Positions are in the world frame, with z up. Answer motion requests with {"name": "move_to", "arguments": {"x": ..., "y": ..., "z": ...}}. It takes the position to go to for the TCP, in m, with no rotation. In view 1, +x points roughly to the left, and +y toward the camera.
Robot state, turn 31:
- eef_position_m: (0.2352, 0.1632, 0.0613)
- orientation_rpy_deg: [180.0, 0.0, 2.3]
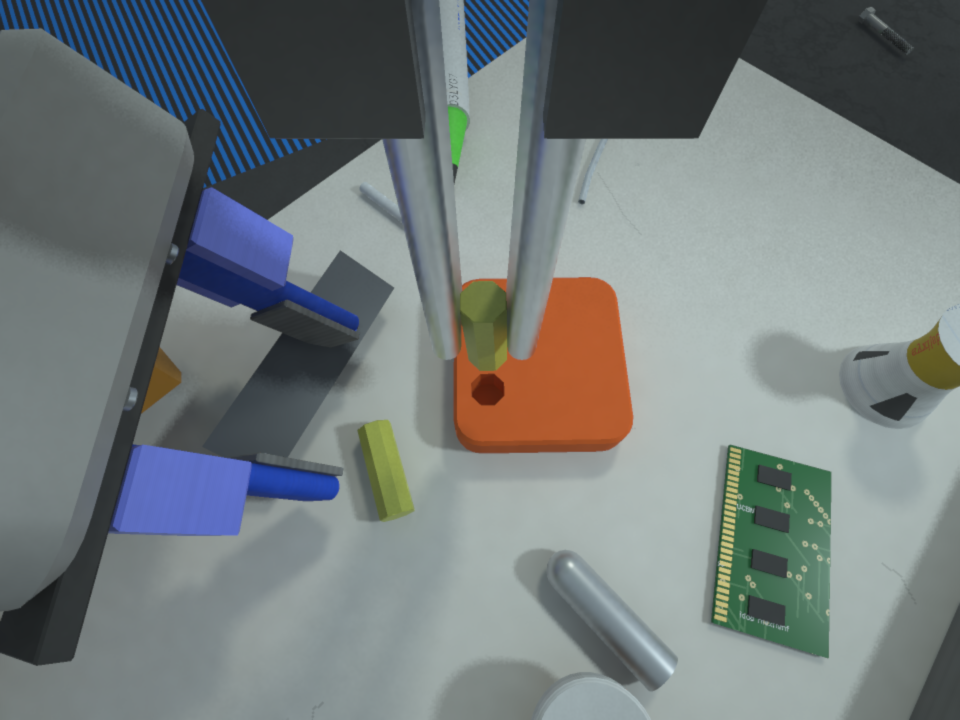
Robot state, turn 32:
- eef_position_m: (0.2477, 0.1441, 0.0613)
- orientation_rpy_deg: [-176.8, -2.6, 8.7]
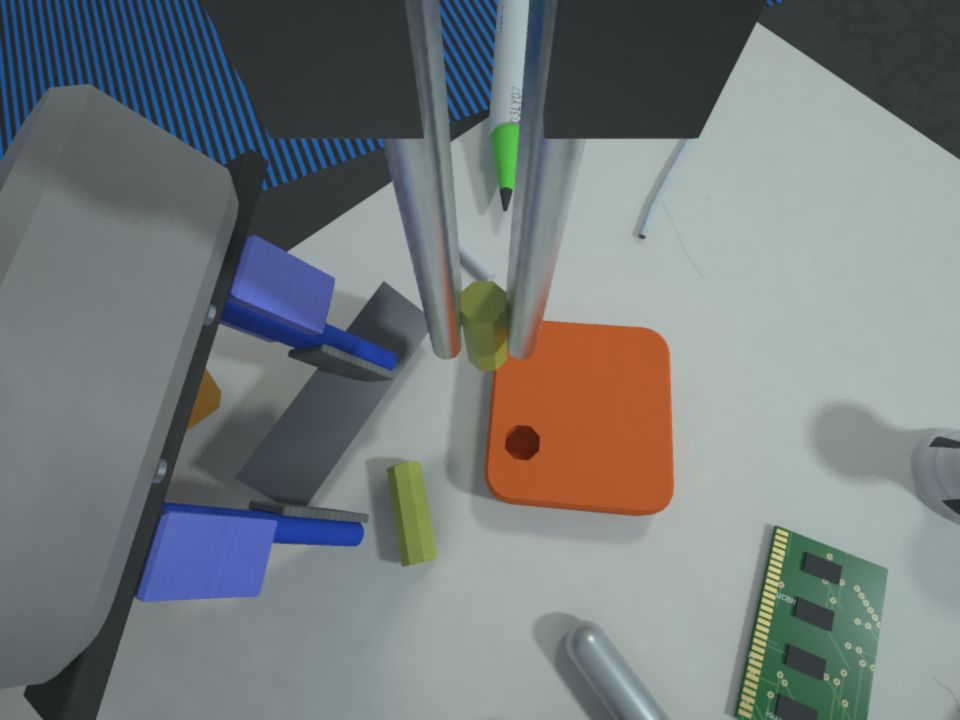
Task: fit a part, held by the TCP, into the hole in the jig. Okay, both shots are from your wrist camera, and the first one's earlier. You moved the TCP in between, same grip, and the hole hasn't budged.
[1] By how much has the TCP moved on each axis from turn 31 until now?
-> (0.0125, -0.0191, 0.0000)
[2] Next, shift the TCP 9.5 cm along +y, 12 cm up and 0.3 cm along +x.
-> {"name": "move_to", "arguments": {"x": 0.2507, "y": 0.2391, "z": 0.1813}}
